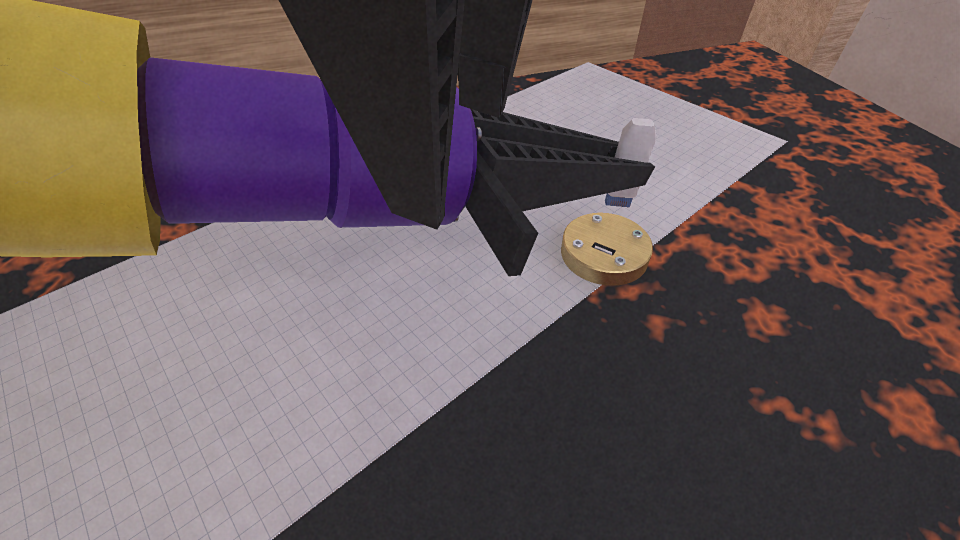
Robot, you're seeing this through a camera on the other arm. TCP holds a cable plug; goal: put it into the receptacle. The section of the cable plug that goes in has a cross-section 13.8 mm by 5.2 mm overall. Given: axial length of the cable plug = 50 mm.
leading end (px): [617, 203]
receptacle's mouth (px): [603, 248]
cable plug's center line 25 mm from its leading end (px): [629, 166]
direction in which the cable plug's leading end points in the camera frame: [-0.04, 0.70, 0.71]
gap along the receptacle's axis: 31.5 mm
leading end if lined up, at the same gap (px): [613, 208]
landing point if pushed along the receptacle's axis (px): [606, 244]

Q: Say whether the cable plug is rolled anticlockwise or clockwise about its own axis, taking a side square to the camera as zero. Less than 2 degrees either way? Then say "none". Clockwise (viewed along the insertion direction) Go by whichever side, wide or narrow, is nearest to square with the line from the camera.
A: anticlockwise

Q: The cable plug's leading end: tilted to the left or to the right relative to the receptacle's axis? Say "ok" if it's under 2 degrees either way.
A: left

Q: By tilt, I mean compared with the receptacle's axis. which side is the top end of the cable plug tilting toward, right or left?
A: right

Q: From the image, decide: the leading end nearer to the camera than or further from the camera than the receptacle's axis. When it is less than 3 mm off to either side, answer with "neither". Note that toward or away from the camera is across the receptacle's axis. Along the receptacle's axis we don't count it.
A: further

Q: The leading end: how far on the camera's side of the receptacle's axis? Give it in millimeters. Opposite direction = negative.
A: -4.8

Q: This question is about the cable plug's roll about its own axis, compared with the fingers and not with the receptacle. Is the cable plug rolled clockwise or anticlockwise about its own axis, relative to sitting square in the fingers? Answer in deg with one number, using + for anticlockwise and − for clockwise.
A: -27

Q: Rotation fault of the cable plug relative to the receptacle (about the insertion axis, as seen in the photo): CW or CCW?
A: CCW

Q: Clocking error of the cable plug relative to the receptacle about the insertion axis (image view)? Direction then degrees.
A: CCW 29 deg

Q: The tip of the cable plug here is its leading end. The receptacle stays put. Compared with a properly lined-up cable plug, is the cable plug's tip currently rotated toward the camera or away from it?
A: The tip is rotated 2° toward the camera.
